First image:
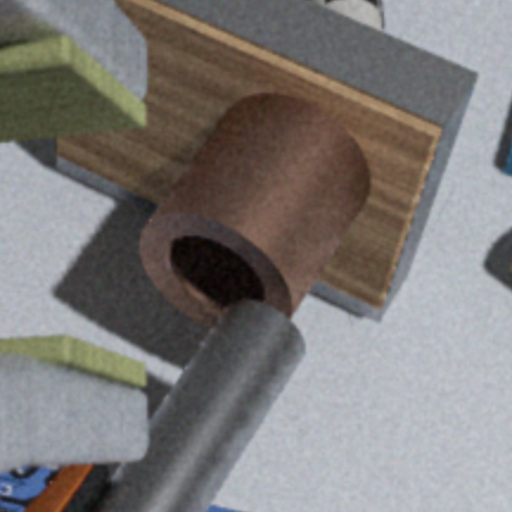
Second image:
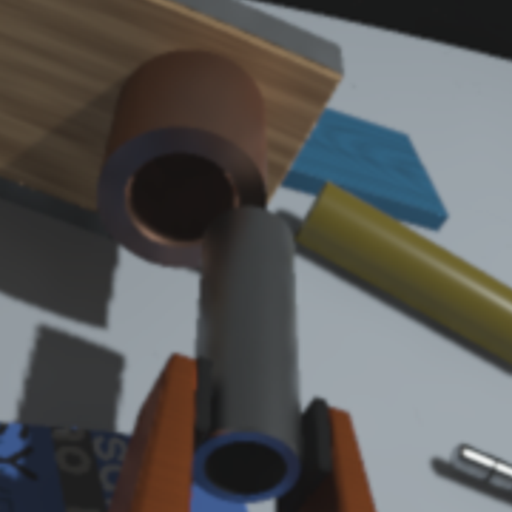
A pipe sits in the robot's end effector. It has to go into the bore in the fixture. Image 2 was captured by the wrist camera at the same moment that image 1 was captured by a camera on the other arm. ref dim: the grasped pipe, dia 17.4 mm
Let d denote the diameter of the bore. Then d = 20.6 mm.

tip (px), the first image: (264,332)
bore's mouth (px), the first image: (214,278)
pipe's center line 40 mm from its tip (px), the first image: (159,494)
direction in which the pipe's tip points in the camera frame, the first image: [0.52, -0.77, 0.37]
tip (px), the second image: (248,244)
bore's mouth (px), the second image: (181,201)
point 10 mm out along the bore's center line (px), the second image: (178,231)
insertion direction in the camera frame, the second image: [0.00, -0.64, 0.77]
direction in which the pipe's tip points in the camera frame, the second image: [0.00, -0.64, 0.77]
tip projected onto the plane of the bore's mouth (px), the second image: (248,224)
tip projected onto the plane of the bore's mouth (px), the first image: (279,308)
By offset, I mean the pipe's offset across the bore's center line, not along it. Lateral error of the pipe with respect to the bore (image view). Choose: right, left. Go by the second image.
Right
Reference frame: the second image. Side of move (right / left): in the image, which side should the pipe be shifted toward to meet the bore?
Left
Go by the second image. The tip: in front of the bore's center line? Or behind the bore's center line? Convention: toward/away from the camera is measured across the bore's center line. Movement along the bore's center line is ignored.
behind
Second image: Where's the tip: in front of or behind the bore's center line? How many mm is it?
behind, 4.7 mm
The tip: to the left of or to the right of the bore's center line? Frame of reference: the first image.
right
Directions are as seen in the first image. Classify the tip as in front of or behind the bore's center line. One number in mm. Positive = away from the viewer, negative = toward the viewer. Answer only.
-3.6
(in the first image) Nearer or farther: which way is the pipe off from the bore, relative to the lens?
Nearer
